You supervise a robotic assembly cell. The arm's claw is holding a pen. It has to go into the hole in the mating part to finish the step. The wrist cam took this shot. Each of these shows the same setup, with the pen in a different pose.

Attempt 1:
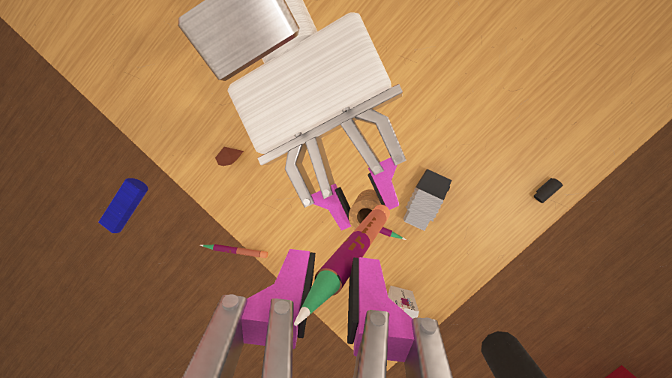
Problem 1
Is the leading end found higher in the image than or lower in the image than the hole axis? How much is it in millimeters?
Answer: 4.3 mm higher
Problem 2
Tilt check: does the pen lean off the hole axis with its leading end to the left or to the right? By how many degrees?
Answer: 10° right
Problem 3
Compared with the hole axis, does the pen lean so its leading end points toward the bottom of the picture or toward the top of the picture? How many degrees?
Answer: 3° up
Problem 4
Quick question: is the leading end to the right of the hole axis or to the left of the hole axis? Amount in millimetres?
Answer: 9.8 mm right
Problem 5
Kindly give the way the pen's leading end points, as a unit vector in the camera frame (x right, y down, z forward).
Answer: [0.34, -0.21, 0.92]

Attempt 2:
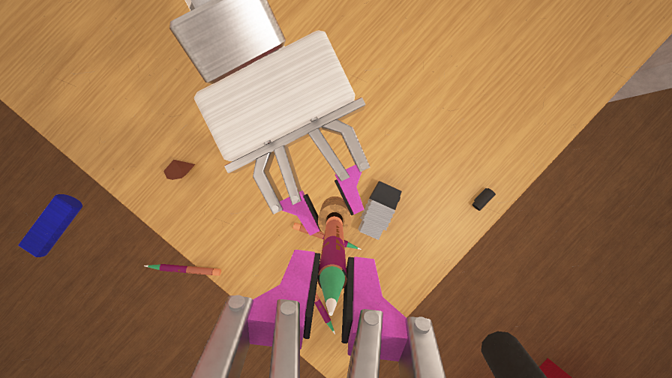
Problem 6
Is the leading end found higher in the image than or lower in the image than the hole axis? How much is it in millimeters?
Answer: 0.0 mm
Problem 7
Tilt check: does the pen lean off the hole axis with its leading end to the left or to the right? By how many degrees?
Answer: 0°
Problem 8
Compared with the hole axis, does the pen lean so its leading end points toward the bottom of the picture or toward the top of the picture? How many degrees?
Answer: 0°
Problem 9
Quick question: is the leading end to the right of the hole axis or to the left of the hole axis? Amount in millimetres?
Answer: 0.0 mm
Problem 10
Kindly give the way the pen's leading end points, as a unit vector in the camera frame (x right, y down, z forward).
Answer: [0.00, -0.10, 0.99]

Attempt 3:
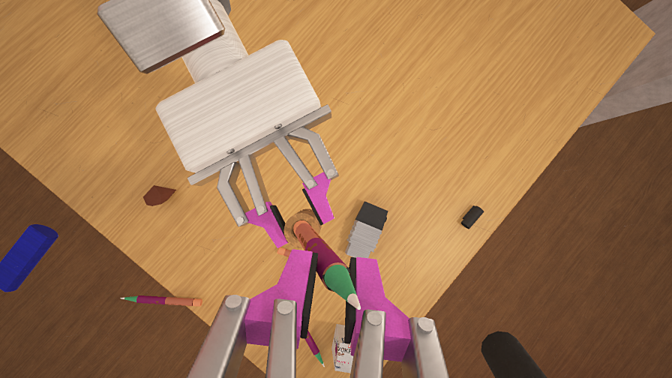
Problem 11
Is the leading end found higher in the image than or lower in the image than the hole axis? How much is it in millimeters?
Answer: 1.7 mm higher
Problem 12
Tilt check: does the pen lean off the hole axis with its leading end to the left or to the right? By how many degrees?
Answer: 14° left
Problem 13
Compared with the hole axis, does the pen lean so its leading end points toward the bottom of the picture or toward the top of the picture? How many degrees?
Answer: 4° up
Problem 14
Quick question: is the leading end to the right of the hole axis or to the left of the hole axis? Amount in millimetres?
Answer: 0.1 mm right
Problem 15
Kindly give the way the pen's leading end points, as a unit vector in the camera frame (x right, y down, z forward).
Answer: [-0.24, -0.07, 0.97]

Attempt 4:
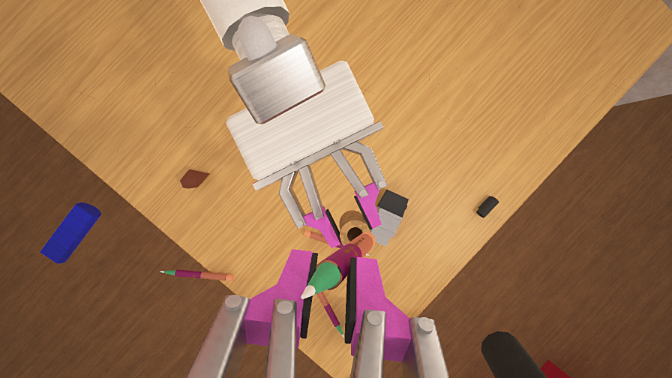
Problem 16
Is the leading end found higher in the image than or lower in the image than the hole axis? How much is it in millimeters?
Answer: 4.3 mm higher
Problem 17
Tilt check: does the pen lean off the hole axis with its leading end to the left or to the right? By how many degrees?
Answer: 14° right
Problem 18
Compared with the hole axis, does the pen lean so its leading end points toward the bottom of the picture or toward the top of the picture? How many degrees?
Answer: 7° down
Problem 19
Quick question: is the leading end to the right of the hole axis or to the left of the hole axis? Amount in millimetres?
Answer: 5.7 mm right
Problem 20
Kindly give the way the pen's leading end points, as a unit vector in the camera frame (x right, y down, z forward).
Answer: [0.25, 0.02, 0.97]

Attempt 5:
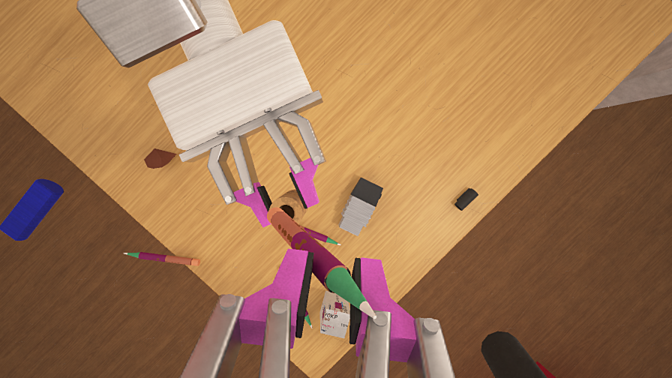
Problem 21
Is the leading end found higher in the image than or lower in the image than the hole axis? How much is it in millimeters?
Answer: 2.3 mm higher
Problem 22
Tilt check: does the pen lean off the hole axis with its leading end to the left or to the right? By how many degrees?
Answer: 26° left
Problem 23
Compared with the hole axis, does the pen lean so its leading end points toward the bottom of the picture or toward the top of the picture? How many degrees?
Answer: 4° up
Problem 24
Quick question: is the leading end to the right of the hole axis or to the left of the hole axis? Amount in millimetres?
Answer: 3.3 mm left
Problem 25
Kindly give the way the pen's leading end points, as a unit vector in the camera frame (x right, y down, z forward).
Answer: [-0.42, -0.18, 0.89]

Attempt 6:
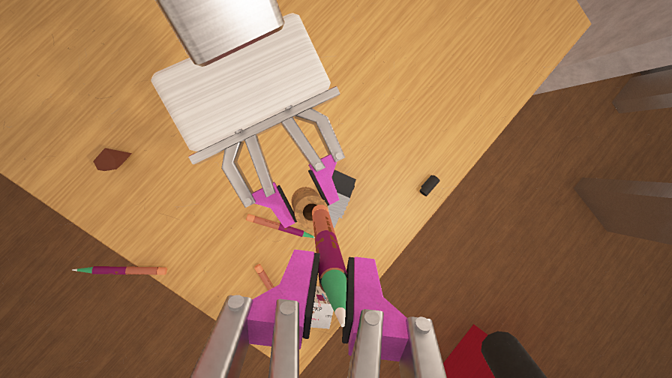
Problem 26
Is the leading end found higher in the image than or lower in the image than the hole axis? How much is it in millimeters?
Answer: 1.8 mm higher
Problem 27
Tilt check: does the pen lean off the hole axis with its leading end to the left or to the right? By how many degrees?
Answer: 5° right
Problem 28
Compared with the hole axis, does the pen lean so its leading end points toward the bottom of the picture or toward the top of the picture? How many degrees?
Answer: 3° up
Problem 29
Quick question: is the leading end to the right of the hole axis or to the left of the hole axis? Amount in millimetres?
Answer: 4.2 mm right
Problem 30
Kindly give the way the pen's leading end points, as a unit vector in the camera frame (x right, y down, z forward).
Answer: [-0.10, -0.20, 0.97]

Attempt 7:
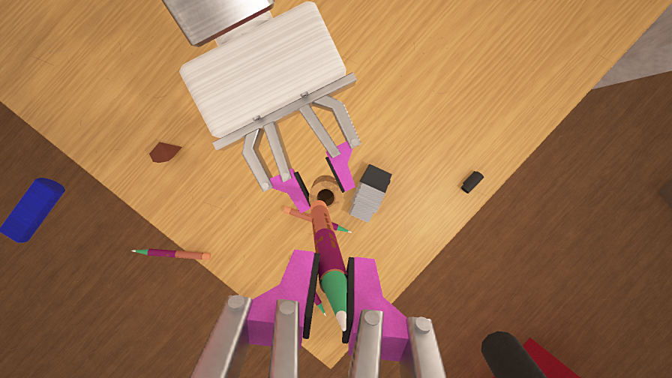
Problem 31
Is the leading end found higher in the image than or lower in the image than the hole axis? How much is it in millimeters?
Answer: 4.2 mm lower
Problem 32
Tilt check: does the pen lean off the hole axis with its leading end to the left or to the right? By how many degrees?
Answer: 5° left
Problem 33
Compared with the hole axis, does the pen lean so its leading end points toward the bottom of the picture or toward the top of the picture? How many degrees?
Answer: 6° up
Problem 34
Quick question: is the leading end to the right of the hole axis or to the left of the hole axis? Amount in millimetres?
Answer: 4.4 mm left
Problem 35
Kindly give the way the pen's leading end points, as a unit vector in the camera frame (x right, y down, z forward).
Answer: [-0.12, -0.23, 0.97]
